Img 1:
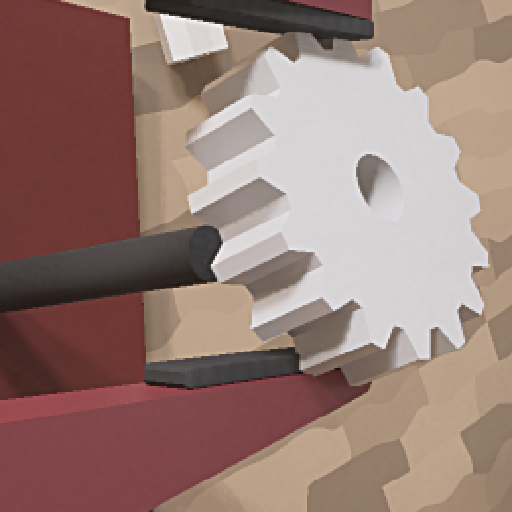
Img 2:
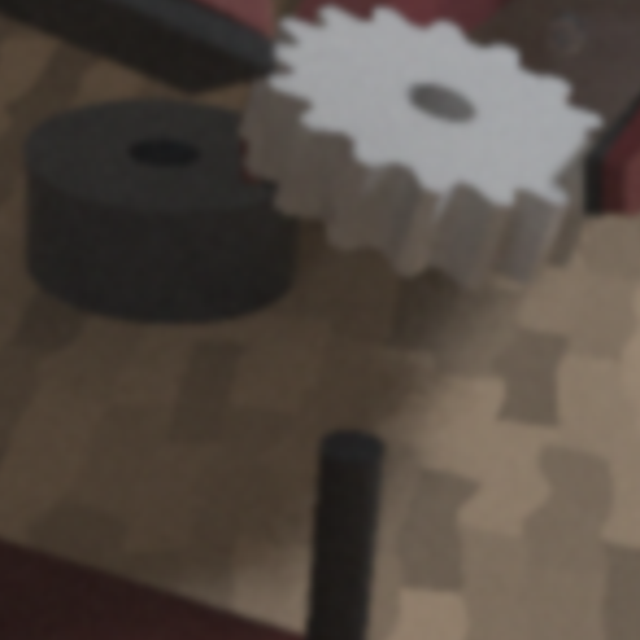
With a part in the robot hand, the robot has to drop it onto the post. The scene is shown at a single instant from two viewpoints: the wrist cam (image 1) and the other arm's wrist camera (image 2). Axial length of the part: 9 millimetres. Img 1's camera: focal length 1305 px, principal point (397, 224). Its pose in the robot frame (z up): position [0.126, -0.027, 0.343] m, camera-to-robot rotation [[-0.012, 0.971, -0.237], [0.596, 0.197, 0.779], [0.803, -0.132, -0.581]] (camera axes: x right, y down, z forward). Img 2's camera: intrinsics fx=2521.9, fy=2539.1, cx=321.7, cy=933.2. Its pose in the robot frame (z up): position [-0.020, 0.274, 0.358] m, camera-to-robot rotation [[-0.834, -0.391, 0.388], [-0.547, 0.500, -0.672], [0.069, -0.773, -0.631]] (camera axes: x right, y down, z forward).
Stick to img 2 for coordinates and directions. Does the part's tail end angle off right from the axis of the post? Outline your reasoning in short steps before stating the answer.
Leading end at (413, 185)
10 mm back along its center line: (445, 90)
If it were straight, that would be at (423, 82)
The difference has a component of 22.7 px right
At about 10.67 px/mm, that's 22.7 / 10.67 = 2.1 mm
Its tail end leans asin(2.1 / 10) = 12° that way, so its leading end points left
=> yes

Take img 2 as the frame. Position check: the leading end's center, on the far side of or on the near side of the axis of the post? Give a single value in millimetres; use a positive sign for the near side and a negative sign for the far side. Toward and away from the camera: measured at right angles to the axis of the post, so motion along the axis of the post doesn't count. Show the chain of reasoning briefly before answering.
Img 2: leading end at (413, 185), post at (352, 445)
Img 1: leading end at (315, 219), post at (209, 253)
Let g be the gap along the axis, d the offset away from img 2's camera, and s the offset to the right in img 2
s ≈ 3.7 mm
In img 2 it looks 24.9 mm out along the axis: 0.88 g + 0.47 d = 24.9
In img 1 it looks 10.9 mm out along the axis: 0.72 g - 0.68 d - 0.15 s = 10.9
Solving: g = 23.8 mm, d = 8.4 mm
=> -8.4

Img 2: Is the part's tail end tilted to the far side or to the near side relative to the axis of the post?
near side
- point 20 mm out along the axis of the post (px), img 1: (342, 231)
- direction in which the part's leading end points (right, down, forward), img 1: [-0.76, 0.35, 0.54]
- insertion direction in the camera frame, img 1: [-0.80, 0.13, 0.58]
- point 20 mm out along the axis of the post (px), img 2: (368, 255)
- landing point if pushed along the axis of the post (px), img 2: (391, 409)
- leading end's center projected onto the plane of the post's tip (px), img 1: (150, 247)
